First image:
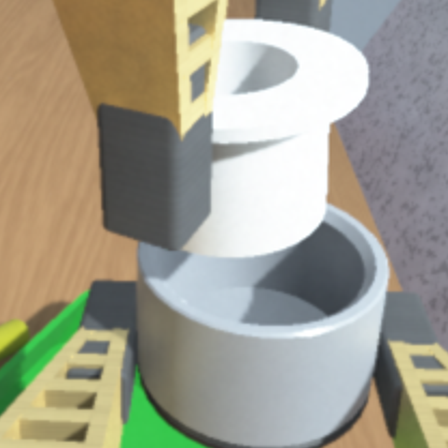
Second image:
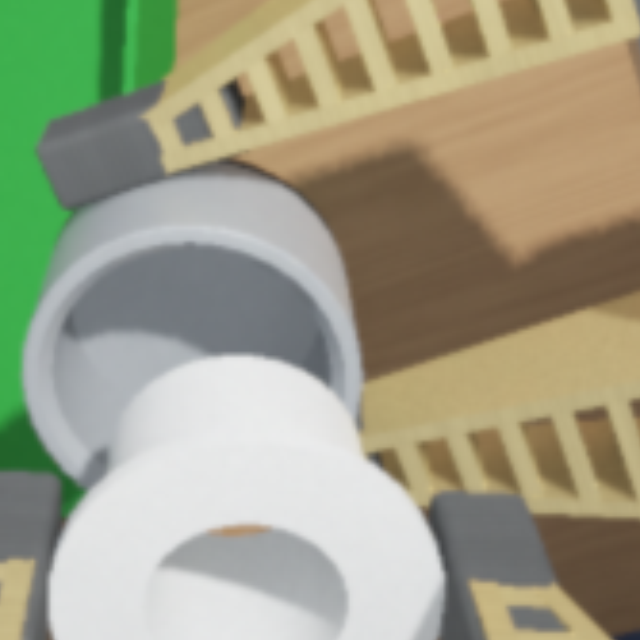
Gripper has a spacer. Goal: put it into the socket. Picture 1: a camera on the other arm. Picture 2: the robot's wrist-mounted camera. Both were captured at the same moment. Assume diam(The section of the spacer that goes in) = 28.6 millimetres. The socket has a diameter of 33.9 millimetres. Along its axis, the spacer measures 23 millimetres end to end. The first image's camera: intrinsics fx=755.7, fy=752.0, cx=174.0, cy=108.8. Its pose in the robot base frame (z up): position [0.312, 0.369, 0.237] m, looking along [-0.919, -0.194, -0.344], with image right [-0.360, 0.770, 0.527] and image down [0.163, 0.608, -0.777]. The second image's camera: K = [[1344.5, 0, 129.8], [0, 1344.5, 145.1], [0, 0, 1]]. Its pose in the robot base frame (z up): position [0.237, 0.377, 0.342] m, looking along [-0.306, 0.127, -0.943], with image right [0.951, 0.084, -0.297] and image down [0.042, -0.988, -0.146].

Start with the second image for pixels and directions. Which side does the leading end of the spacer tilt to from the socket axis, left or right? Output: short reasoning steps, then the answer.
Leading end at (234, 464)
20 mm back along its center line: (244, 587)
If it were straight, that would be at (234, 578)
The difference has a component of 10.2 px right
At about 10.11 px/mm, that's 10.2 / 10.11 = 1.0 mm
Its back end leans asin(1.0 / 20) = 3° that way, so its leading end points left
Answer: left
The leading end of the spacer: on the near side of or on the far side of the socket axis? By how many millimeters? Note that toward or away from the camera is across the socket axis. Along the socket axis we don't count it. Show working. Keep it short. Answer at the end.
The second image: leading end at (234, 464), socket at (190, 383)
The first image: leading end at (231, 200), socket at (261, 250)
Let g be the gap along the axis, d the offset away from the second image's camera, and s the offset to the right in the second image
s ≈ 5.4 mm
In the second image it looks 8.7 mm out along the axis: 0.5 g + 0.87 d - 0.03 s = 8.7
In the first image it looks 7.1 mm out along the axis: 0.82 g + 0.17 d - 0.55 s = 7.1
Solving: g = 11.5 mm, d = 3.6 mm
Answer: far side, 3.6 mm
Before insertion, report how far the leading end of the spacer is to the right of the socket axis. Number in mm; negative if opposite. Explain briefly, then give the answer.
Leading end at (234, 464), socket at (190, 383)
Gap along the axis ≈ 11.5 mm
Pushed straight in, it lands at (234, 411)
Its miss has a component of 44.9 px right
Scale that way ≈ 8.3 px/mm
Offset = 44.9 / 8.3 = 5.4 mm
Answer: 5.4
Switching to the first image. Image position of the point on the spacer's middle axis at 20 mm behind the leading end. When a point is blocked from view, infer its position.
(227, 83)
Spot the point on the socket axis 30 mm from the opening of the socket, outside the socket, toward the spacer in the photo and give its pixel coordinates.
(273, 82)
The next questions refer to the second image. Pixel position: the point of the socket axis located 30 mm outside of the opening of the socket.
(180, 535)
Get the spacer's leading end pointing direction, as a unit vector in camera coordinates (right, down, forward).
[0.02, -0.39, 0.92]
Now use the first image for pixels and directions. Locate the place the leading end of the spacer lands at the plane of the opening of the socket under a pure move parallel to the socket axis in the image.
(228, 261)
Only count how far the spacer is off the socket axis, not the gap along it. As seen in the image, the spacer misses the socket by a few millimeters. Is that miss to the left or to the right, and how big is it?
To the left, 5.2 mm
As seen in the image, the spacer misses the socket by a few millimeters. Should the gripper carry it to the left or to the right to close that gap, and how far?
To the right, 5.2 mm
